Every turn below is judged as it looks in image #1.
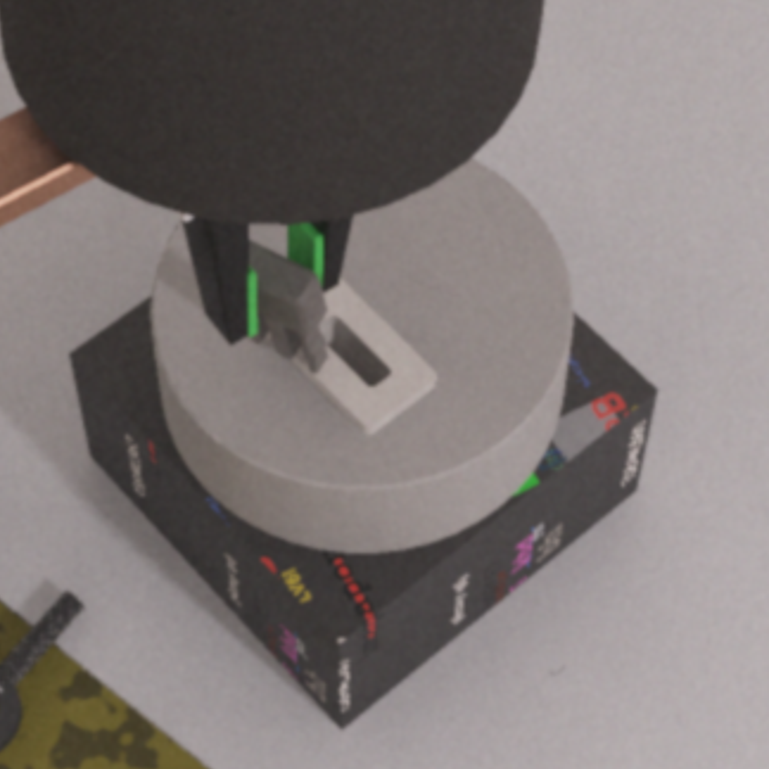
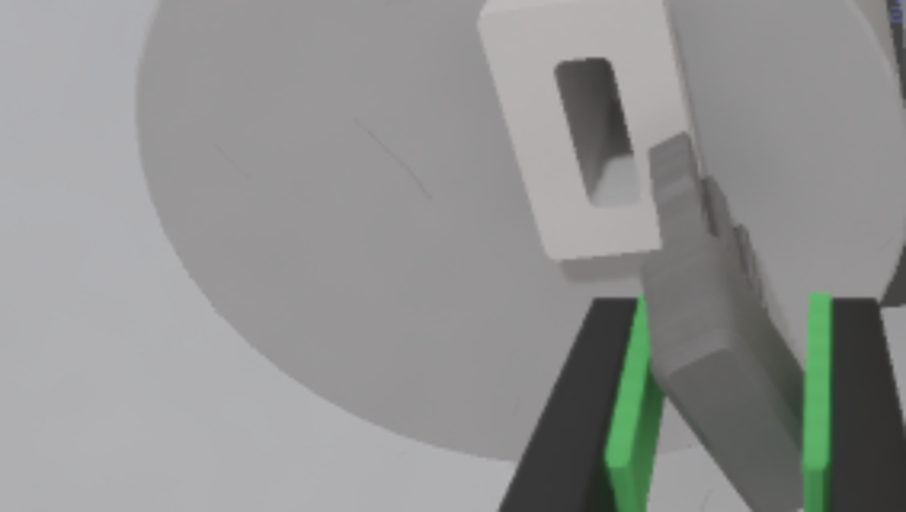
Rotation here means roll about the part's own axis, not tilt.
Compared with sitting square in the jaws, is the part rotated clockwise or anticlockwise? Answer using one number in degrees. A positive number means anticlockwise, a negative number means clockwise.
24
